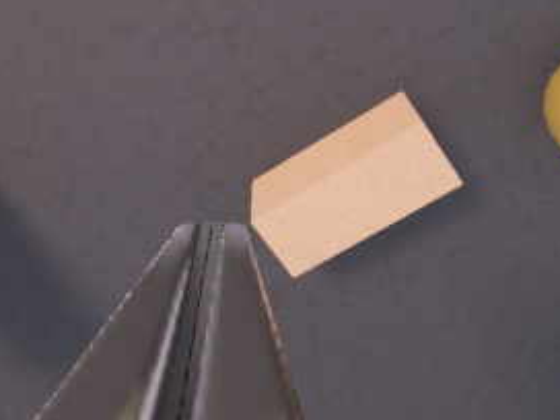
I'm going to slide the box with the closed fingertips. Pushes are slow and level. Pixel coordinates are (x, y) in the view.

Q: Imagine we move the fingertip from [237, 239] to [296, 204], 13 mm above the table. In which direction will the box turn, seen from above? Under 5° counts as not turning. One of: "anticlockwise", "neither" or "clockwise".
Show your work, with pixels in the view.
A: In the view, it goes mostly right.
The center of mass is at [349, 182]. Projected to the push's height, it's at [347, 174].
The push's line passes through the center of mass.
Pushing right, through the center of mass, slides it with almost no turn.
Answer: neither
